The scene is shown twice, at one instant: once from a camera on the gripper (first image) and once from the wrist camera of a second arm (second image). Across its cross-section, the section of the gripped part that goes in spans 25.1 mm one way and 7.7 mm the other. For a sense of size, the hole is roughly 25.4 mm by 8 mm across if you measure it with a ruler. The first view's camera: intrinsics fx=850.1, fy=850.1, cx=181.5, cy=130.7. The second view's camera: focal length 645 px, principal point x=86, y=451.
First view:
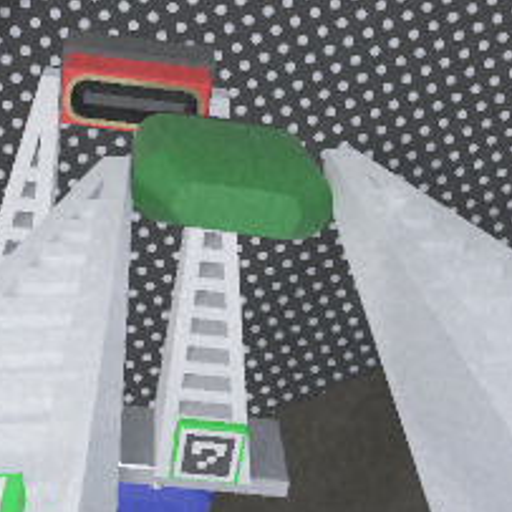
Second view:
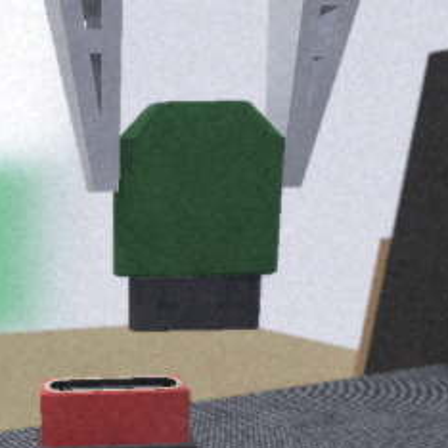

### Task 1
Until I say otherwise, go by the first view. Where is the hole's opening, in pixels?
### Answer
x=134, y=104
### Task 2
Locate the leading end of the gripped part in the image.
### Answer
x=215, y=135
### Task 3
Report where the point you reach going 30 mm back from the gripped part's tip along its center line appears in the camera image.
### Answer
x=230, y=188
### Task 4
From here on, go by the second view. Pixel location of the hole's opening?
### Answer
x=113, y=383
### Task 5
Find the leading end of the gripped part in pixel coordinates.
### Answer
x=193, y=329
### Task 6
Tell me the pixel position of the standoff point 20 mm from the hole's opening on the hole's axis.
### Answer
x=112, y=281
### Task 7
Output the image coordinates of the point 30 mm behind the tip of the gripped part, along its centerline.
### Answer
x=197, y=162
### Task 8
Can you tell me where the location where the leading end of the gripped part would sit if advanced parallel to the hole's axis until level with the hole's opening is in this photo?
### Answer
x=191, y=382
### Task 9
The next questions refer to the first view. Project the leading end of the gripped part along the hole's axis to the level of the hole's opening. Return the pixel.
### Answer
x=212, y=116
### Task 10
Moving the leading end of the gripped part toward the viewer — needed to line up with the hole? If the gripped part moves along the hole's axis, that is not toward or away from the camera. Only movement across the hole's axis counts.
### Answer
Yes
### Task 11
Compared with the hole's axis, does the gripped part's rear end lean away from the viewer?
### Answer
No
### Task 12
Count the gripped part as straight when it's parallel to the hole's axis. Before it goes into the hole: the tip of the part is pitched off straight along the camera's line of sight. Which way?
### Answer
Away from the lens
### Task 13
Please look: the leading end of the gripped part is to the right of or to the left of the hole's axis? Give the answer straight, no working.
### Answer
Right
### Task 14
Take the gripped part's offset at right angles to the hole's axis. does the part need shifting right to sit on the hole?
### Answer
no
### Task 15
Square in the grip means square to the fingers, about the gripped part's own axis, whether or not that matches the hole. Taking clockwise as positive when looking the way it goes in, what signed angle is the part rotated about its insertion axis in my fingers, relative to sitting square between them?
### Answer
11°
